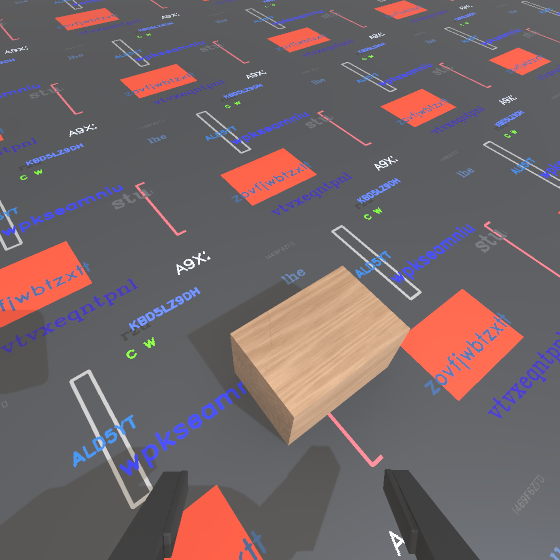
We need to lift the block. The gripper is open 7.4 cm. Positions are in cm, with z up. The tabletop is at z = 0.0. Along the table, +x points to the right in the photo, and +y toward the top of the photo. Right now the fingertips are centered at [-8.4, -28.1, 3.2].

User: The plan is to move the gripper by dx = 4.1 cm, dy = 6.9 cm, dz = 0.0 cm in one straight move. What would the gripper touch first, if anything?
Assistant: The block

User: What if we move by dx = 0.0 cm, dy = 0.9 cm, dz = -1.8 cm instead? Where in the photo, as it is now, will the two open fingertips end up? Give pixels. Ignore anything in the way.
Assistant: [197, 464] and [369, 463]

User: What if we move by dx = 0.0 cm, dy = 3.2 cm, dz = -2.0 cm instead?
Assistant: [204, 412] and [362, 412]

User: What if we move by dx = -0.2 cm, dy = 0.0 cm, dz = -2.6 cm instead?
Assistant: [191, 492] and [363, 490]

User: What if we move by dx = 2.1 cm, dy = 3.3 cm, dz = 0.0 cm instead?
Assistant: [248, 394] and [419, 394]

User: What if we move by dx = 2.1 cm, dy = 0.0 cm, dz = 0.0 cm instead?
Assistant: [243, 480] and [437, 479]
